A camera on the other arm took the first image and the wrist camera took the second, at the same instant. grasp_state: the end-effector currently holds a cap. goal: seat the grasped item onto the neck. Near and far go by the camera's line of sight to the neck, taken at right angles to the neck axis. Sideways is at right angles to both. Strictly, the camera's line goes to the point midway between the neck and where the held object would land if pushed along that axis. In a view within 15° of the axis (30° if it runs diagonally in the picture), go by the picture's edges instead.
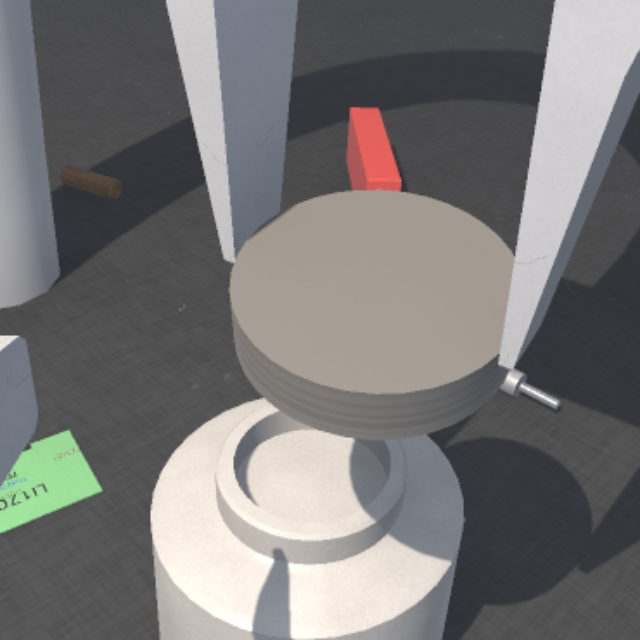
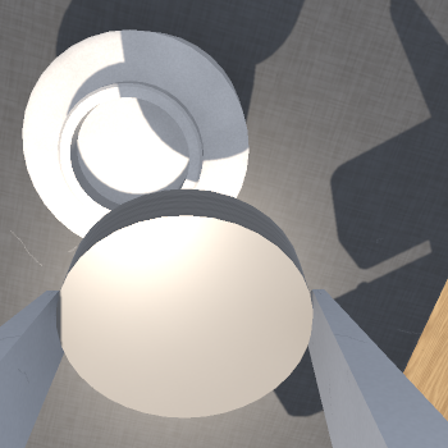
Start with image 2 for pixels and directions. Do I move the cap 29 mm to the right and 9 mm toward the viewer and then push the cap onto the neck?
Not yet. That move goes the wrong way. Tilt the cap's tail end 6° to the left and 8° toward the viewer, pivoting on its leading end. Shift the cap 29 mm to the left and 9 mm toward the viewer. Then slide it straight on.
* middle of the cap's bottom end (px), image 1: (376, 324)
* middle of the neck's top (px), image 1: (313, 459)
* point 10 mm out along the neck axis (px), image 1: (314, 432)
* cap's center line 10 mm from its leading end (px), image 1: (378, 289)
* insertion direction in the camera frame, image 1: [-0.10, 0.86, 0.50]
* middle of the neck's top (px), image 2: (129, 158)
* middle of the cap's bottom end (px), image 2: (187, 293)
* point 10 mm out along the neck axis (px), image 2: (125, 164)
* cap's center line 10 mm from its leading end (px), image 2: (186, 320)
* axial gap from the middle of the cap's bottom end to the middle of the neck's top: 68 mm
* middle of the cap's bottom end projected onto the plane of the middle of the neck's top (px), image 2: (198, 209)
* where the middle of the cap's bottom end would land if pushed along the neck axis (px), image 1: (354, 547)
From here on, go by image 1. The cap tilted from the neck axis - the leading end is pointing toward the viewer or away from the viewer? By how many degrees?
away, 9°
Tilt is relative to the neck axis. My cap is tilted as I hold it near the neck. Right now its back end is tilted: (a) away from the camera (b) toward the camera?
b
